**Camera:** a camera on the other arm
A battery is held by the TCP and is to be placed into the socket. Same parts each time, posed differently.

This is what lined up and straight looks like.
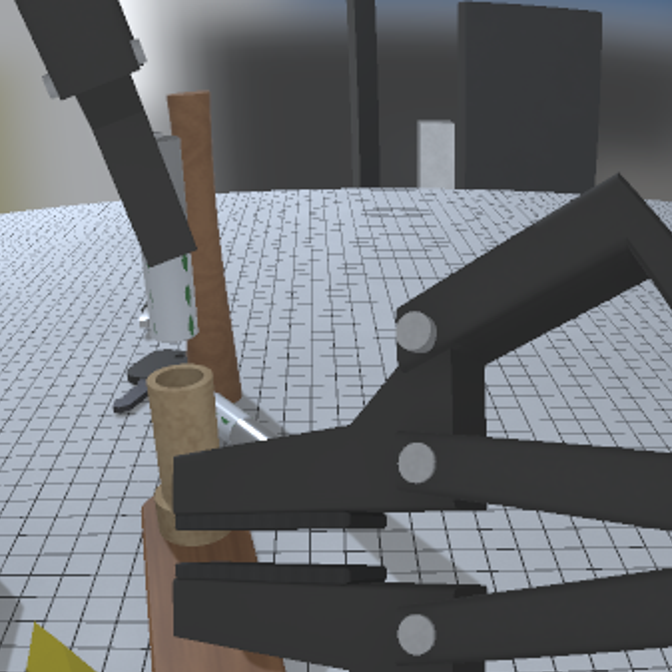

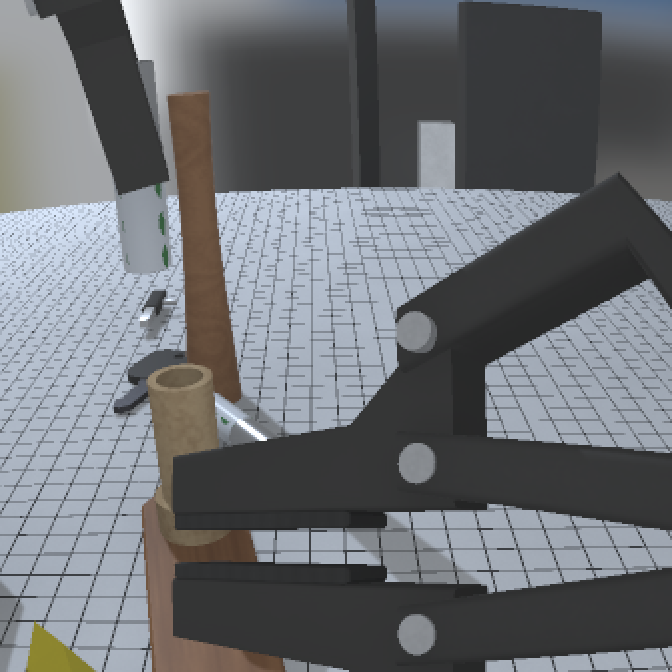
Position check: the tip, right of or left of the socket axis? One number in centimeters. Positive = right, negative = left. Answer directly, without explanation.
-0.40
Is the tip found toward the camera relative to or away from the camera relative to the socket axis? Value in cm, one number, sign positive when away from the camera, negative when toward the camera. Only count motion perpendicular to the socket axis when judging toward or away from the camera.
-0.17
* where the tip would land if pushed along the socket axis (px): [162, 382]

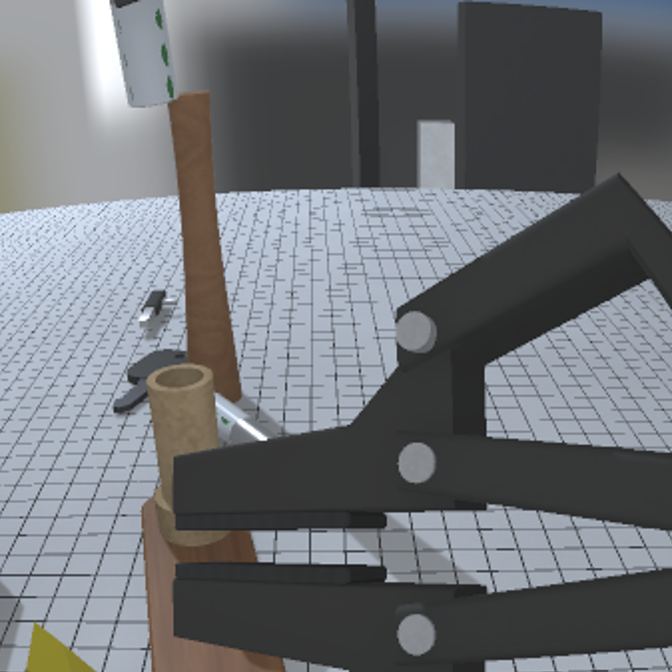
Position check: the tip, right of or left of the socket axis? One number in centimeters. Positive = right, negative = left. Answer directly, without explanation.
+0.07
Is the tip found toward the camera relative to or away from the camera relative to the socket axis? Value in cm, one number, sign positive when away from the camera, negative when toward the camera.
+0.47
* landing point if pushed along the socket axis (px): [181, 369]

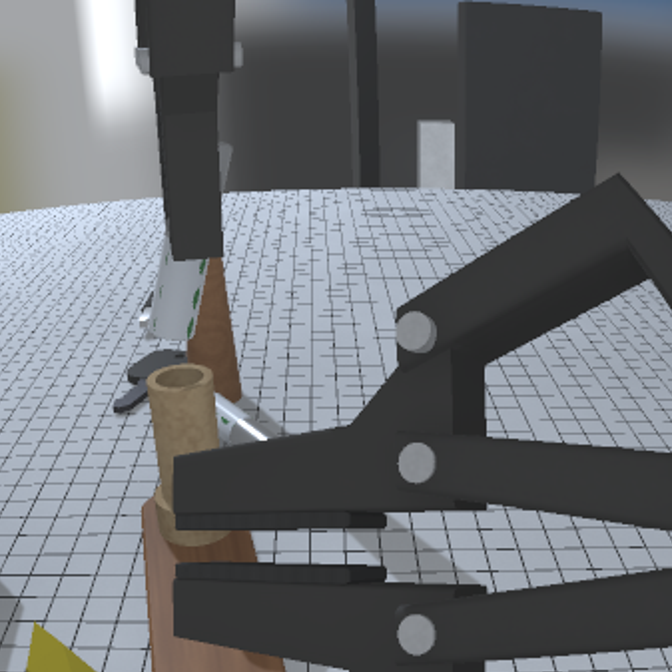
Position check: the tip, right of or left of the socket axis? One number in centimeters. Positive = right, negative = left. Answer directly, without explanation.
-0.09
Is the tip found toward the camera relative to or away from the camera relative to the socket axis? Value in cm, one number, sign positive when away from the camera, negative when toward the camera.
+0.22
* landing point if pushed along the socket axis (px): [175, 374]
